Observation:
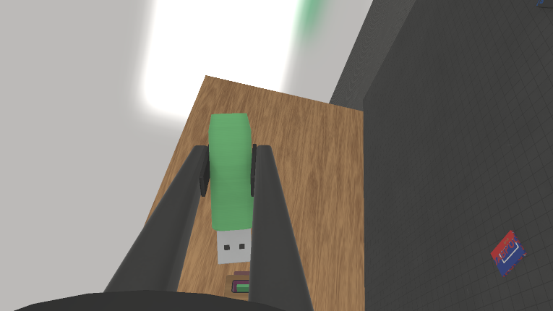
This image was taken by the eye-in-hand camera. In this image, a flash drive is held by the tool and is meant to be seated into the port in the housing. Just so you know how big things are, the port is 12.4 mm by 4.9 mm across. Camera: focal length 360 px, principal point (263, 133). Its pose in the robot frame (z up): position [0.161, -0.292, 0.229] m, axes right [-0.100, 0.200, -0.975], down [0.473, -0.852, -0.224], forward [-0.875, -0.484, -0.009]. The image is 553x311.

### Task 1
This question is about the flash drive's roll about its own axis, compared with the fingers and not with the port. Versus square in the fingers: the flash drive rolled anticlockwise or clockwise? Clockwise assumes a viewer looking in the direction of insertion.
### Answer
Anticlockwise
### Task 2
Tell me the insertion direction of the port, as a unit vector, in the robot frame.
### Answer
[0.00, -0.98, -0.21]
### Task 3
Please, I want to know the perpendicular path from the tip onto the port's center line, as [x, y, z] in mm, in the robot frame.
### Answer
[-0.9, 1.0, -4.6]
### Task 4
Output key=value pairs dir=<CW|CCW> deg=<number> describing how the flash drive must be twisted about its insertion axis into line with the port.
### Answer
dir=CW deg=9
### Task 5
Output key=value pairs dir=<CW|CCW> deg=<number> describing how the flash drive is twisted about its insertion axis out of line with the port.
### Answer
dir=CCW deg=9
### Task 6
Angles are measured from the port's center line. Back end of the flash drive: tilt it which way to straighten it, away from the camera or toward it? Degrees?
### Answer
Toward the camera, 28°
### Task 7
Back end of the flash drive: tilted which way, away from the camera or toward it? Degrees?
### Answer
Away from the camera, 28°
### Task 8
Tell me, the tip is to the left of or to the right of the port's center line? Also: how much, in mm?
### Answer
Left, 4.8 mm
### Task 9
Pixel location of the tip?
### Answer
(234, 260)
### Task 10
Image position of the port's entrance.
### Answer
(249, 286)
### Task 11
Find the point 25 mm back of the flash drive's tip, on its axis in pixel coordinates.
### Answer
(232, 191)
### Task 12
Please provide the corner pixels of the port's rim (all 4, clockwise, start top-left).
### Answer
(233, 280), (265, 280), (265, 291), (232, 291)
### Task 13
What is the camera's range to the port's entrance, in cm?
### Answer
14.7 cm
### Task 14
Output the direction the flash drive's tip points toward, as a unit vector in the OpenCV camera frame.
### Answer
[0.04, 1.00, 0.00]
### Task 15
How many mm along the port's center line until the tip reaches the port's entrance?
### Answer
13.9 mm
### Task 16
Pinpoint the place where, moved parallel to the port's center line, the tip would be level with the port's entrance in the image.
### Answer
(236, 287)
